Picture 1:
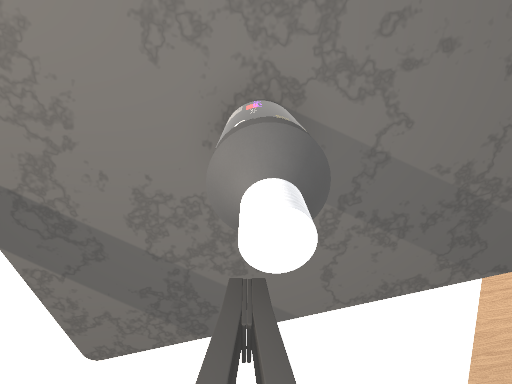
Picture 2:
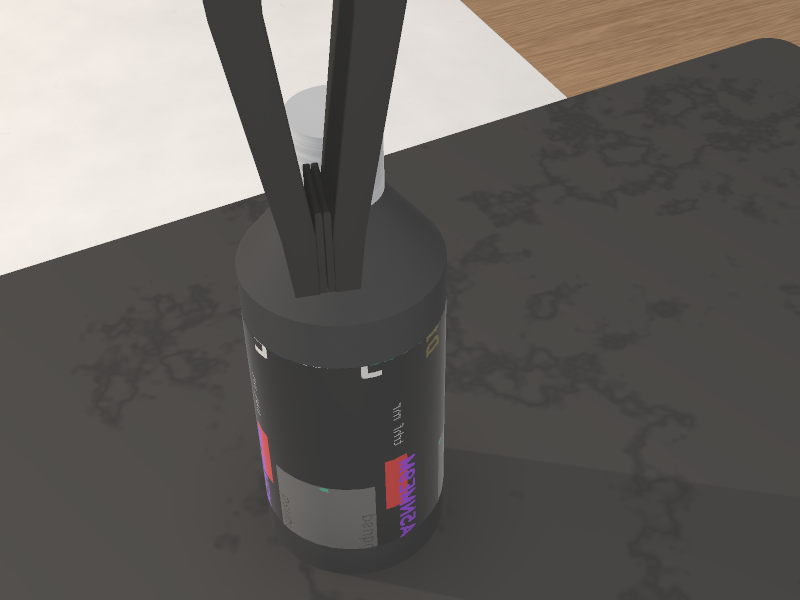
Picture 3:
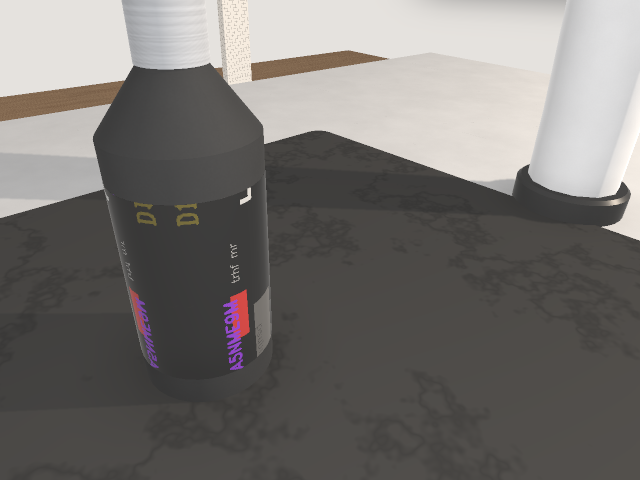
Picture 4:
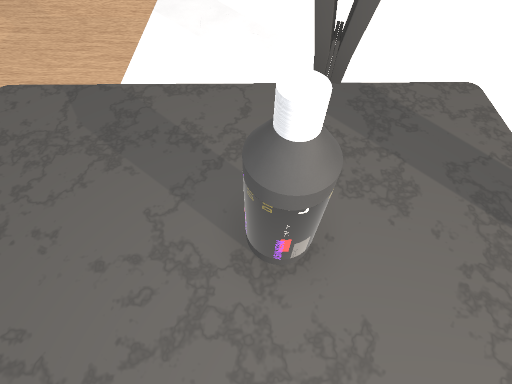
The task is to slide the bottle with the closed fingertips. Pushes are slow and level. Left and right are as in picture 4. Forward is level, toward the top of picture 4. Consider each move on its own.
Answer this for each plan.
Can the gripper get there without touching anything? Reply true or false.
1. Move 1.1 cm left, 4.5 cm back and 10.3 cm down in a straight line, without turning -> false
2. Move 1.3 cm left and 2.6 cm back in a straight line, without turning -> false
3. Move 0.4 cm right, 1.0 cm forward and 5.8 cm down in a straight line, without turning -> true
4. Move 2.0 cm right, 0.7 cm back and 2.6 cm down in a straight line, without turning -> true
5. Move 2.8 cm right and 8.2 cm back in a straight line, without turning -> true
